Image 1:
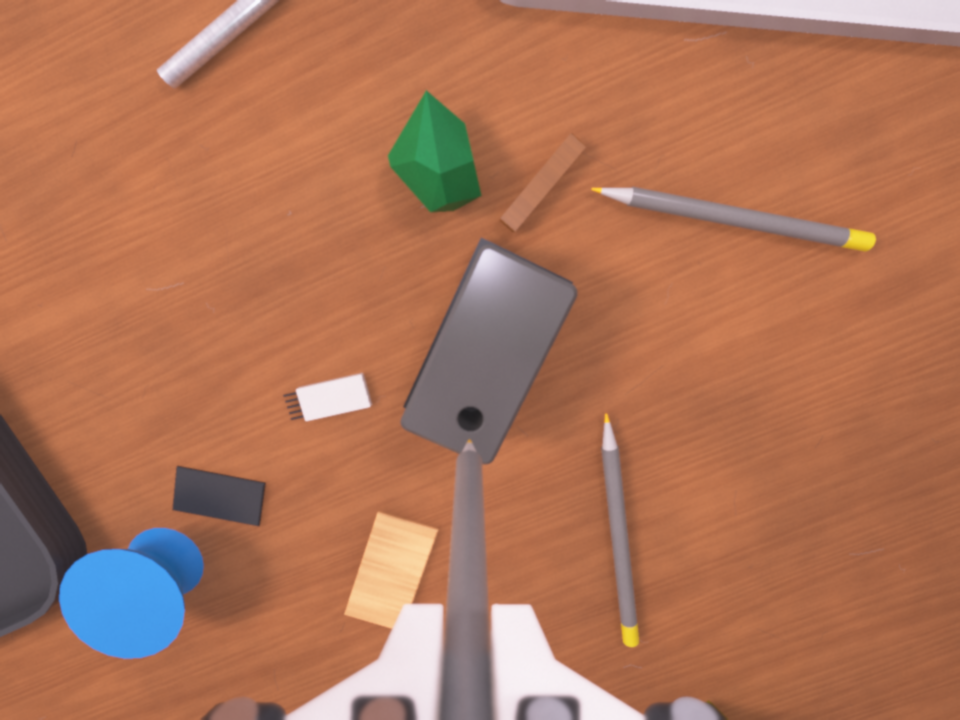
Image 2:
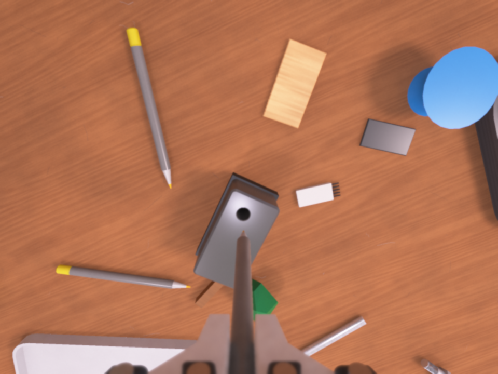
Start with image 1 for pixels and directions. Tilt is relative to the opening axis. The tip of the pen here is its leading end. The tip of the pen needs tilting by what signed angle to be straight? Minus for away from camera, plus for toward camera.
-2°
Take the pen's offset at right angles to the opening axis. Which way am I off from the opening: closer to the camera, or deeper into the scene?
Closer to the camera.
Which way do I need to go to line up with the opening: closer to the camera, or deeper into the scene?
Deeper into the scene.
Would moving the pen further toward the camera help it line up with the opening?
No
